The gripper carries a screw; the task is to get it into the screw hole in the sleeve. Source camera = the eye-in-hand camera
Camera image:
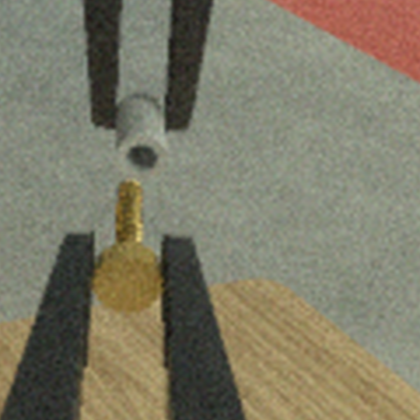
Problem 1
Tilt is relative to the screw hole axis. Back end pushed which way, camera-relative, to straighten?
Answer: Toward the camera.

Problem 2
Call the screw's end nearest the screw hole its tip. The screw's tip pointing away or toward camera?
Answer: toward

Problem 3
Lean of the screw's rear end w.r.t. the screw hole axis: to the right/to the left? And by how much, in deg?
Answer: left, 1°

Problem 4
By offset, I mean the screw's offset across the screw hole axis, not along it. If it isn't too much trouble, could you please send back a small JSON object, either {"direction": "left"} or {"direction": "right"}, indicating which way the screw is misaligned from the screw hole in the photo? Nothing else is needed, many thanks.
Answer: {"direction": "left"}

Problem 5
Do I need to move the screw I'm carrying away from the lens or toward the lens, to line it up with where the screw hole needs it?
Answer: I need to move it toward the lens.

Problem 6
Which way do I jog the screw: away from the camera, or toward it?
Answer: toward

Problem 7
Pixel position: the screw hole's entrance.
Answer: [141, 158]

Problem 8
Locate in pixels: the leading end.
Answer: [129, 190]

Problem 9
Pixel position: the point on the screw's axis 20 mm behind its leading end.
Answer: [128, 248]

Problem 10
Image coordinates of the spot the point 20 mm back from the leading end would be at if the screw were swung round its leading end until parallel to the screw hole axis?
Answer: [130, 242]

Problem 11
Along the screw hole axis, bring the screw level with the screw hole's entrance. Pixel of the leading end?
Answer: [129, 167]

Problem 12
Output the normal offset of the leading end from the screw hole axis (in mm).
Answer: 3.1 mm
